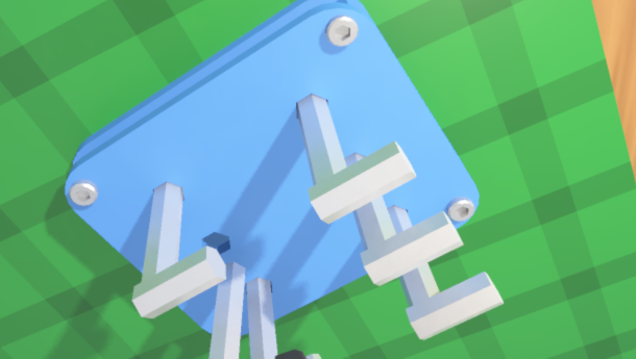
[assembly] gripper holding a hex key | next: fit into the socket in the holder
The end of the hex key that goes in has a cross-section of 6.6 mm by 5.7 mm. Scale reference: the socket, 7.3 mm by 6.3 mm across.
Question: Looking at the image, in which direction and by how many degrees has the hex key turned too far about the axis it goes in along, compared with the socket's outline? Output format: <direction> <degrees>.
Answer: clockwise 10

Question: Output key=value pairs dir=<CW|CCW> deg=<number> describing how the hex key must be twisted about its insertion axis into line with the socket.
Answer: dir=CCW deg=10

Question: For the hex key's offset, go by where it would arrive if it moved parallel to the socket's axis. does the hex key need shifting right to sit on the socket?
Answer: no

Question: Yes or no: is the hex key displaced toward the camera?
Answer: No

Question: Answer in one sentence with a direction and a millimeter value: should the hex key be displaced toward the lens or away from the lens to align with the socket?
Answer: It should be displaced 4.8 mm toward the lens.

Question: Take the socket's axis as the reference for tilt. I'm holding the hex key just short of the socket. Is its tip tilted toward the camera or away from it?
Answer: Toward the camera.

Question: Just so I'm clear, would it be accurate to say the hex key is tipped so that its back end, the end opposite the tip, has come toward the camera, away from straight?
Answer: No

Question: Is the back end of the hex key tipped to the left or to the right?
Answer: left

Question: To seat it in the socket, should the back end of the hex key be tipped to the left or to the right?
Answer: right

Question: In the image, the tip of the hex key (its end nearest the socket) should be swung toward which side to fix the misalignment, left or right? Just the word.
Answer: left
